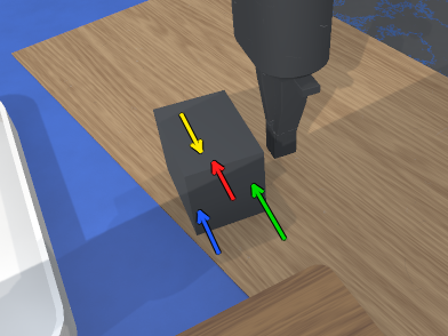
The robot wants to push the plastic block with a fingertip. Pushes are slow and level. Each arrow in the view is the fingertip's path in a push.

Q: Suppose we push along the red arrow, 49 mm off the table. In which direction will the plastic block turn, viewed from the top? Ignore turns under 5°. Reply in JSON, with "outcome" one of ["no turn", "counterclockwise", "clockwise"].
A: {"outcome": "no turn"}
